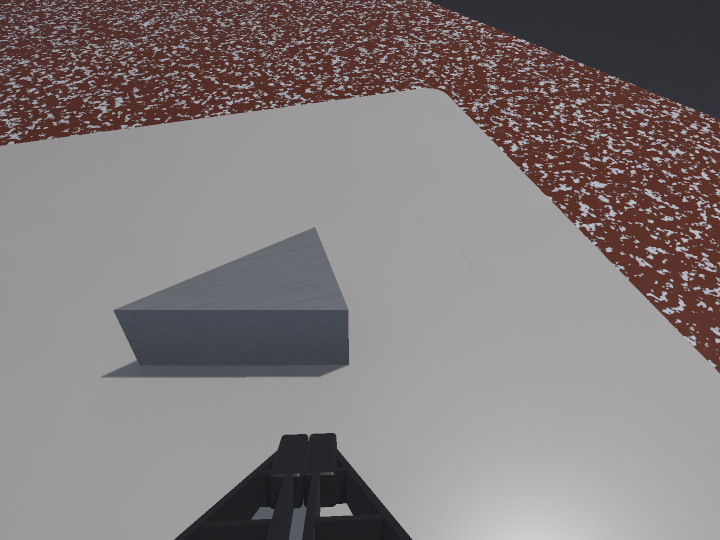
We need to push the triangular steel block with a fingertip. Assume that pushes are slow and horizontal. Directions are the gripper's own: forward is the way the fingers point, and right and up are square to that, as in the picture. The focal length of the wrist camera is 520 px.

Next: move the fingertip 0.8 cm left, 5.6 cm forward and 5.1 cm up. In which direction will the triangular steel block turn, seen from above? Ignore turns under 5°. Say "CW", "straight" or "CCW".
CCW
